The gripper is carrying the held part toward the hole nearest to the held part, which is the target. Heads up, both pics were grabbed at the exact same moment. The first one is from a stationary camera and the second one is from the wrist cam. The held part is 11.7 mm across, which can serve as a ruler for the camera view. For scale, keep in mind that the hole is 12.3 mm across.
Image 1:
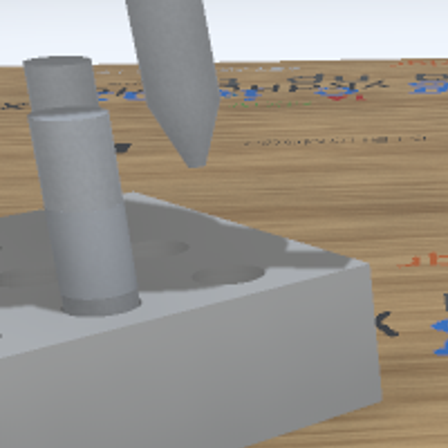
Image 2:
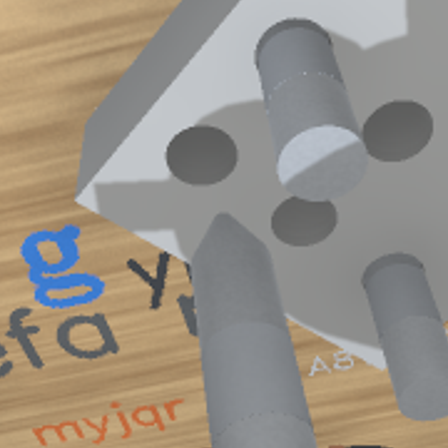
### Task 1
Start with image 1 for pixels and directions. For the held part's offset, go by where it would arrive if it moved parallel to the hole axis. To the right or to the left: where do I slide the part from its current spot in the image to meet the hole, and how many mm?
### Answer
To the right, 2.7 mm
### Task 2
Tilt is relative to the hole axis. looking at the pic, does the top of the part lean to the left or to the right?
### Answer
left
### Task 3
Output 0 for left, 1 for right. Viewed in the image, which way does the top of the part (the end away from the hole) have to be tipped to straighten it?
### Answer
1
